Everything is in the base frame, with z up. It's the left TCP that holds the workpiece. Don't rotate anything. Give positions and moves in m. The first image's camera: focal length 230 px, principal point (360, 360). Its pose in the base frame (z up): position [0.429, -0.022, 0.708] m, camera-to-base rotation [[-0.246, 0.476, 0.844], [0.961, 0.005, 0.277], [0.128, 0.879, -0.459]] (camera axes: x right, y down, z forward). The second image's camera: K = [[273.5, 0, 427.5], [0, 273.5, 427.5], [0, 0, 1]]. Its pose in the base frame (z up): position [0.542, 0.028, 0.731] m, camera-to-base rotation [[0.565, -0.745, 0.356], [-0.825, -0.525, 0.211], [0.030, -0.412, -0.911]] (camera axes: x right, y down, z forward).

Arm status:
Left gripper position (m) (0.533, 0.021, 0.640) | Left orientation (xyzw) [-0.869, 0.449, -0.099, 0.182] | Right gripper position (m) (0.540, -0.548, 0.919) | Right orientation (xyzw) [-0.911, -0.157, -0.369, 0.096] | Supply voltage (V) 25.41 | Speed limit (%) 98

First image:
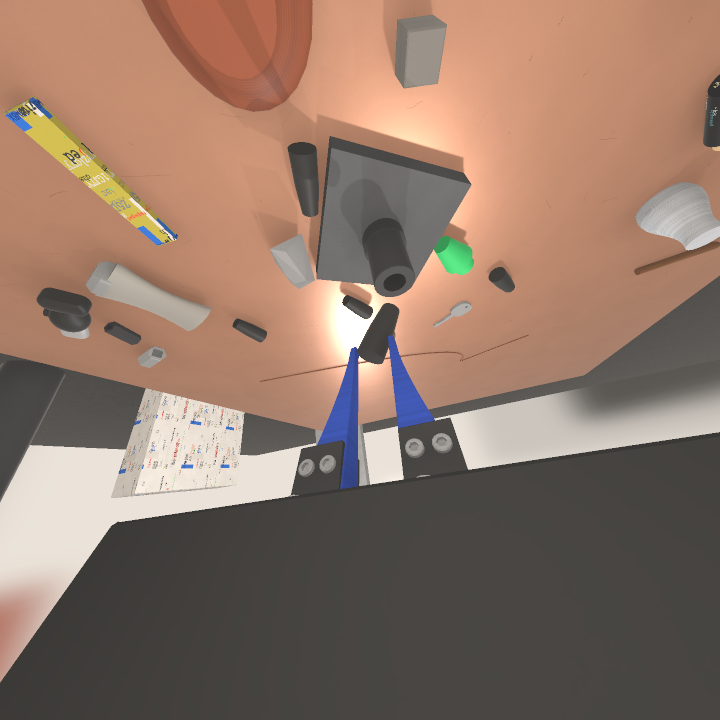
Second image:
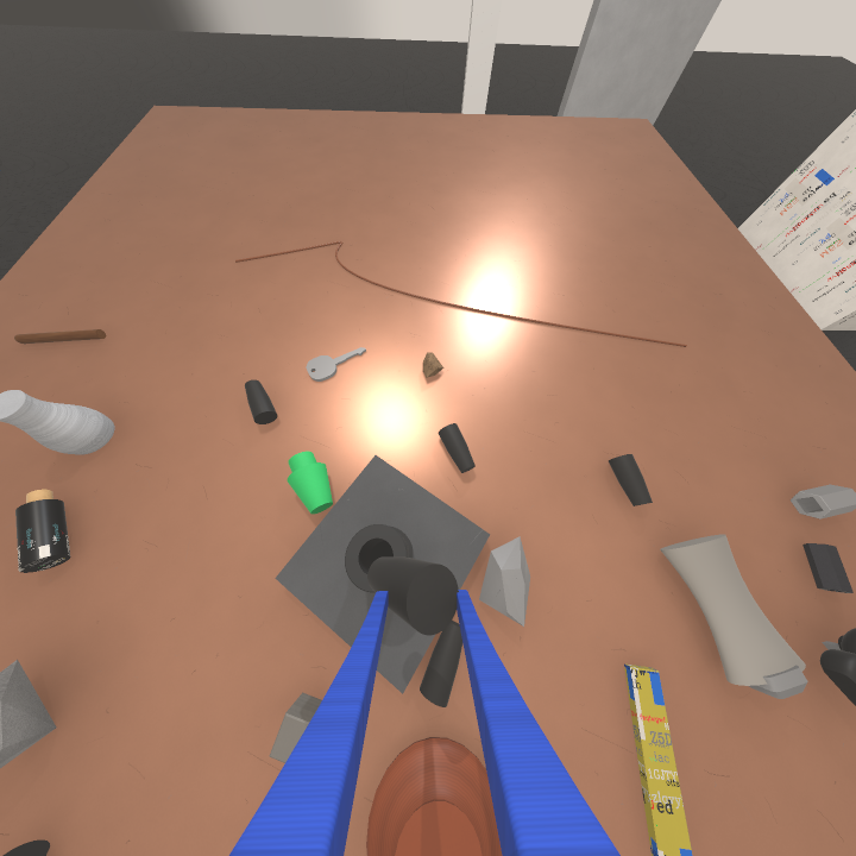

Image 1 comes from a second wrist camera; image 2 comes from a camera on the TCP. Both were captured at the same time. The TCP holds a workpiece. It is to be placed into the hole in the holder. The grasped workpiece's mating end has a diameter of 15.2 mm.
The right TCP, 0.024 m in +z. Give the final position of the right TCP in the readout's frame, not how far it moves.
(0.540, -0.548, 0.943)

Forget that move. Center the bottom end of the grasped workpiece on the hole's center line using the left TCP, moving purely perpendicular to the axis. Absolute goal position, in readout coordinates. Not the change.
(0.534, 0.029, 0.640)

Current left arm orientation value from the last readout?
[-0.869, 0.449, -0.099, 0.182]
